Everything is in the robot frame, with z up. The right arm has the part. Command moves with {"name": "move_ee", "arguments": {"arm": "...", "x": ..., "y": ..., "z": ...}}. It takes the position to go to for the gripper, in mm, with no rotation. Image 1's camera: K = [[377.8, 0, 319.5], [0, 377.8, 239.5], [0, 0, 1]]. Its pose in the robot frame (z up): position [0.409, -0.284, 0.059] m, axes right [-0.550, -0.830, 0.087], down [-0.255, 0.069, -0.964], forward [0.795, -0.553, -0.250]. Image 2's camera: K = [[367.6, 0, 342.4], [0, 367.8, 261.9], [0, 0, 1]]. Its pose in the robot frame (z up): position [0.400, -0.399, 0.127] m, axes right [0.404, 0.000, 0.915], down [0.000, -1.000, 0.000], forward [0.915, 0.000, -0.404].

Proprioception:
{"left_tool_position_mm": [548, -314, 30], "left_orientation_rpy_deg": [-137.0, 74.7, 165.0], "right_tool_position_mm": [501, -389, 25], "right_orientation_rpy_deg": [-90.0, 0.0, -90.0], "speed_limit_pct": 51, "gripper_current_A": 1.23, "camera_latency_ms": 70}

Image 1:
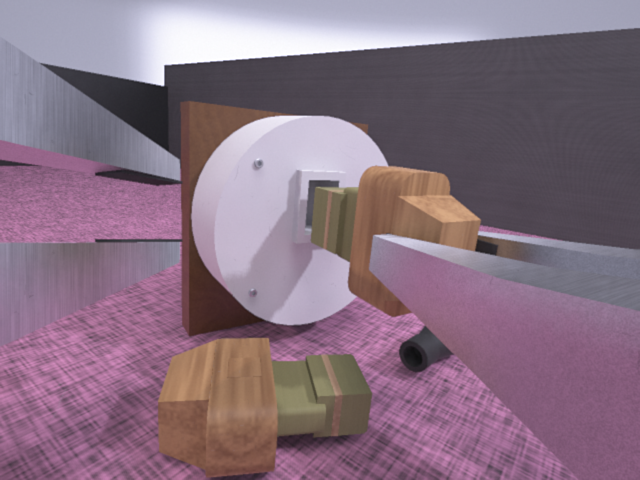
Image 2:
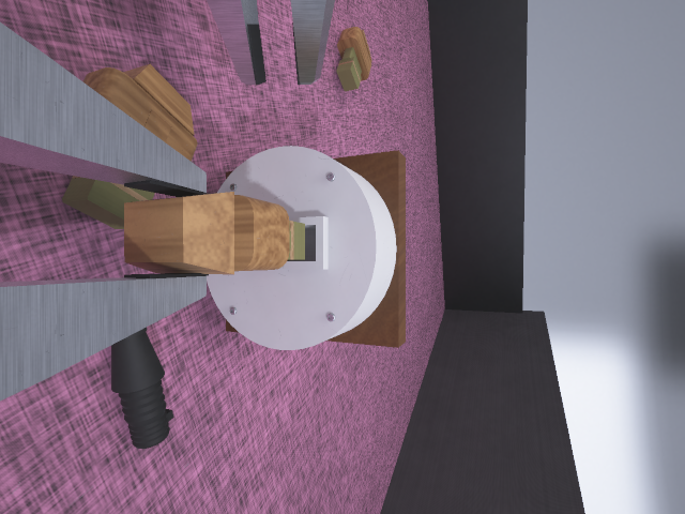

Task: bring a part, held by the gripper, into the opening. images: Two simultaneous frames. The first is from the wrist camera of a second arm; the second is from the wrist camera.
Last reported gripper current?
1.23 A
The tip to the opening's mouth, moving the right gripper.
{"name": "move_ee", "arguments": {"arm": "right", "x": 506, "y": -389, "z": 27}}
